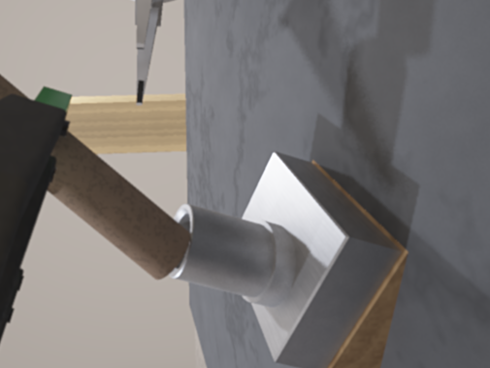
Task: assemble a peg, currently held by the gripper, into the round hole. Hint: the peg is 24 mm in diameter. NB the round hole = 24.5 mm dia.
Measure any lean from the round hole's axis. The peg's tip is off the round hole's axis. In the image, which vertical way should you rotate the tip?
Up
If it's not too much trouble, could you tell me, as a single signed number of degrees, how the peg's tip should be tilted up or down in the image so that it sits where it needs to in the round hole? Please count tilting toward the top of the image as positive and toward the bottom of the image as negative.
+23°
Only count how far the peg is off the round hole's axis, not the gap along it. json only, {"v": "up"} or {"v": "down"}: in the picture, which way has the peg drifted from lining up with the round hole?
{"v": "down"}
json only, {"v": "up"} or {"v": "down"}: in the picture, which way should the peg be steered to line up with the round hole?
{"v": "up"}
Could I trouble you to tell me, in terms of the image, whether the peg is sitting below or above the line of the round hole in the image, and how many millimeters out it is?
Below, 6.7 mm
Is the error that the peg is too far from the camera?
No
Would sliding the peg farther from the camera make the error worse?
No
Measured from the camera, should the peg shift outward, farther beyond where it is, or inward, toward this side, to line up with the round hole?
Outward
